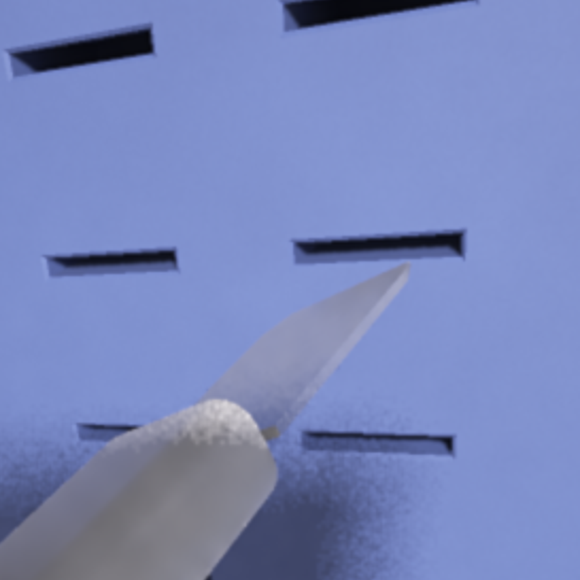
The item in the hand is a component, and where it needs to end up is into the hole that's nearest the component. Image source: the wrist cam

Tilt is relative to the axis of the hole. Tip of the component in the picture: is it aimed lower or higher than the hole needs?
higher

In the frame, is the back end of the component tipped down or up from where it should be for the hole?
down

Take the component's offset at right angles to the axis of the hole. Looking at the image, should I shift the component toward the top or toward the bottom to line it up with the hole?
Shift it toward the top of the image.

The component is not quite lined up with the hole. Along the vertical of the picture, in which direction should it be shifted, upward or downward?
Upward

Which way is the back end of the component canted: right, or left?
It's canted left.

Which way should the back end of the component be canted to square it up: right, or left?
It should be canted right.

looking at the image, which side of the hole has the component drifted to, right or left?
left

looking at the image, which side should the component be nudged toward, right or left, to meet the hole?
right

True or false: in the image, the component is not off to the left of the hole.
False

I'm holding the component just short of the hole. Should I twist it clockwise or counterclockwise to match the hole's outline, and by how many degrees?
Clockwise, 23 degrees.
